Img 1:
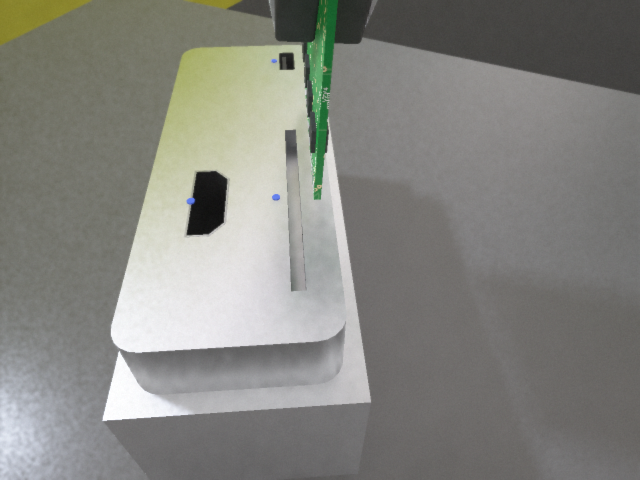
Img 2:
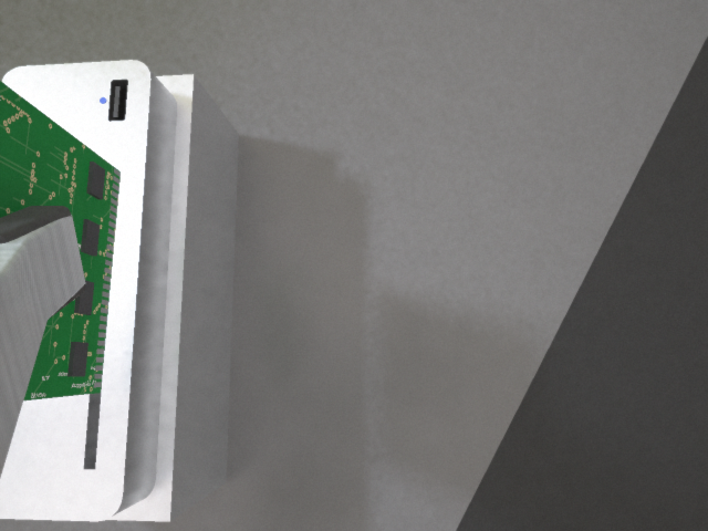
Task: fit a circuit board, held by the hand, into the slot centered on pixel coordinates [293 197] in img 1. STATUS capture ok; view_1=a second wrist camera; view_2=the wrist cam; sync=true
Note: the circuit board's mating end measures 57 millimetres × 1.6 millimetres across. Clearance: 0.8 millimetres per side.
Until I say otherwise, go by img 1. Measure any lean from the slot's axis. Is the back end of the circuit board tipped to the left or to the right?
right
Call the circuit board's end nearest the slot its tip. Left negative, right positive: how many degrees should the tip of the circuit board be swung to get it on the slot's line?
3.5°
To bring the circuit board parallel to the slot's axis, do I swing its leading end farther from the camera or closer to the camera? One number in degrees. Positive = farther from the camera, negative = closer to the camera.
0.9
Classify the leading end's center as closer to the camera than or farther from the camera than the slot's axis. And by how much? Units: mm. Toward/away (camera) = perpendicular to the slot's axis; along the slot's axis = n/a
Farther, 18.9 mm
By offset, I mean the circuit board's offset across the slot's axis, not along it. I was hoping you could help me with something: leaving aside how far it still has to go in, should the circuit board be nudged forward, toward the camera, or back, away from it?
forward
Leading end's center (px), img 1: (310, 129)
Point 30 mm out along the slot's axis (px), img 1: (288, 87)
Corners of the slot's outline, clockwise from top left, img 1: (284, 130), (295, 129), (306, 290), (291, 291)
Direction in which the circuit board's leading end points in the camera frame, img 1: [-0.06, 0.69, 0.72]
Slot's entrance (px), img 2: (98, 352)
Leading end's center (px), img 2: (108, 278)
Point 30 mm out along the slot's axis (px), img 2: (16, 351)
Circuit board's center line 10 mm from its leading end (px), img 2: (88, 271)
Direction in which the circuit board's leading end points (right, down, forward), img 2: [0.04, 0.18, 0.98]
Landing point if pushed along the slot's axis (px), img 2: (123, 282)
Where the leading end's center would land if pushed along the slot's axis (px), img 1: (311, 151)
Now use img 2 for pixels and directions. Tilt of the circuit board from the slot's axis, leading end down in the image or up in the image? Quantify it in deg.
Down, 1.2 degrees
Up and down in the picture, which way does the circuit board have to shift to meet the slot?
Down
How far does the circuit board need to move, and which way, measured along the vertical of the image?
19.3 mm toward the bottom
